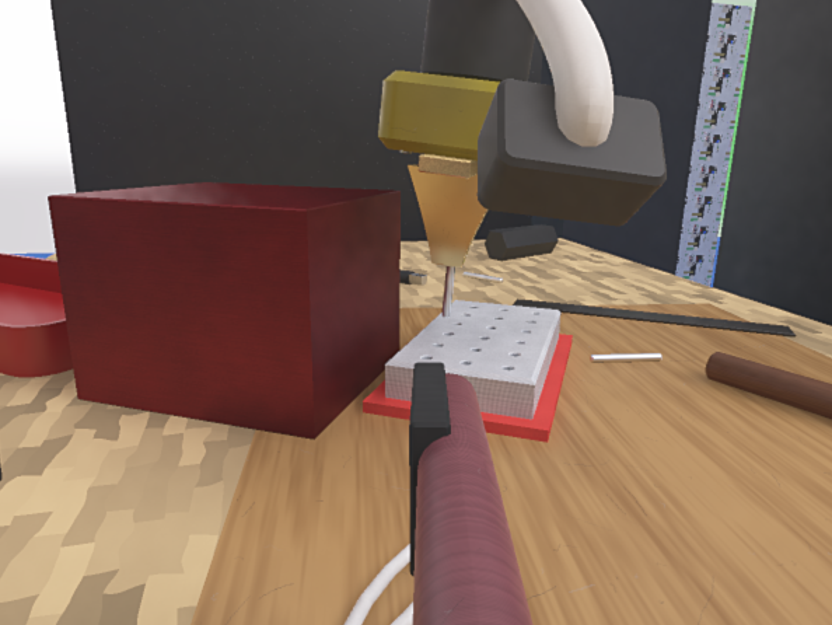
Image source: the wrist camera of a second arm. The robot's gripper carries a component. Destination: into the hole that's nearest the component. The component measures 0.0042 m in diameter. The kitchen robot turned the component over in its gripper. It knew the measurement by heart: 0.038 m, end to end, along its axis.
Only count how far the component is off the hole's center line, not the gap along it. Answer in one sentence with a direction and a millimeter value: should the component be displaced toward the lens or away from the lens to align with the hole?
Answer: It should be displaced 3.2 mm toward the lens.

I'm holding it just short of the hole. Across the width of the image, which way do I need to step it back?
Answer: To the right.

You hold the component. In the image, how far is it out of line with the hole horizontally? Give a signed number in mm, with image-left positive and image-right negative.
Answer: +1.5 mm

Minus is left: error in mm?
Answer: -1.5 mm

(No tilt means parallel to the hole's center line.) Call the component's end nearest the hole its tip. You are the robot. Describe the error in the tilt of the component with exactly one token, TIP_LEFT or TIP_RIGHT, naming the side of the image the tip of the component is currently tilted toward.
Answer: TIP_LEFT

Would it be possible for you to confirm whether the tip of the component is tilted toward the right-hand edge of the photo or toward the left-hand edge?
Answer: It is tilted toward the left-hand edge.
